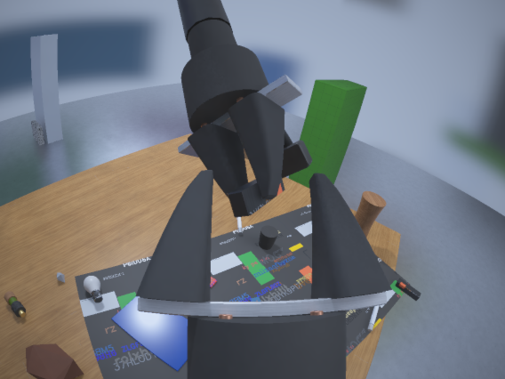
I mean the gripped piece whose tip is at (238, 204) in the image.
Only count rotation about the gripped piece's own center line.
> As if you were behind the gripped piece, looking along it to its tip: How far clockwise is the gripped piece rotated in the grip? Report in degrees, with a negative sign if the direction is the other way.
-12

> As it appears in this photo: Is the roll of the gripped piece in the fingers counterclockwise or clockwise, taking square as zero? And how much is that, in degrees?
clockwise, 12 deg

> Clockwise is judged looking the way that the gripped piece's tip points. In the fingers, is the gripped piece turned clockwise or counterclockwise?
counterclockwise

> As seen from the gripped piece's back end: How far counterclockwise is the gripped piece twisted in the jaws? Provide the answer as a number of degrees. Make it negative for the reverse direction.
12
